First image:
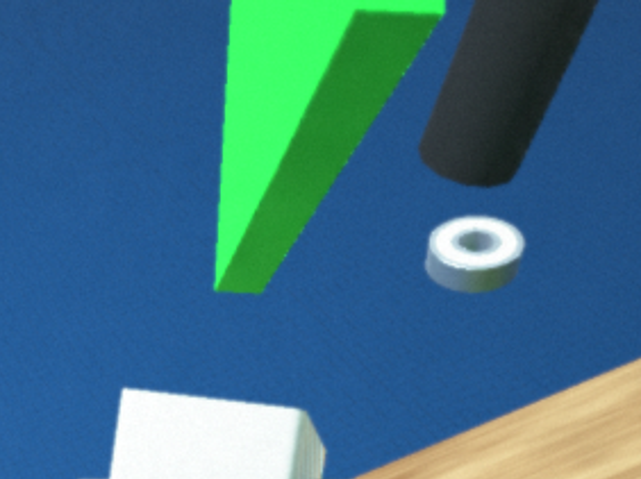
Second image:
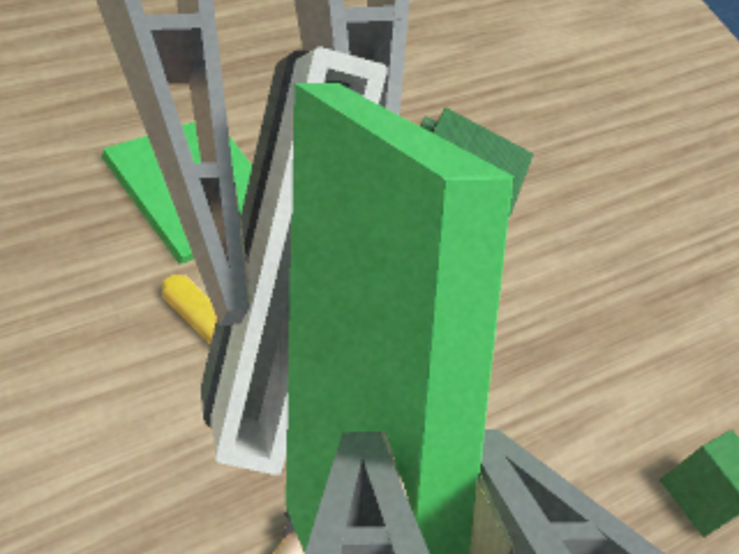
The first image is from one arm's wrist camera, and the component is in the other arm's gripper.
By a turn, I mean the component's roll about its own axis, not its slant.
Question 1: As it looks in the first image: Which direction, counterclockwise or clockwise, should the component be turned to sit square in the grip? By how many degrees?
1 deg clockwise
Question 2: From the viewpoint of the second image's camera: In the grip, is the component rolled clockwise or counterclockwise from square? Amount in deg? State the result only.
1 deg clockwise
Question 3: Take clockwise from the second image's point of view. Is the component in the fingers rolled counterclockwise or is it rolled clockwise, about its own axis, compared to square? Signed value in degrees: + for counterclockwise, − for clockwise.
-1
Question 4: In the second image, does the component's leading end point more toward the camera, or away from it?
Away
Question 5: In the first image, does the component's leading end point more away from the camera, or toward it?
Toward
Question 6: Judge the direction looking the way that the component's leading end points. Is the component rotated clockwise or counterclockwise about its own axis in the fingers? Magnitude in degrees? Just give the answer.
1 deg clockwise
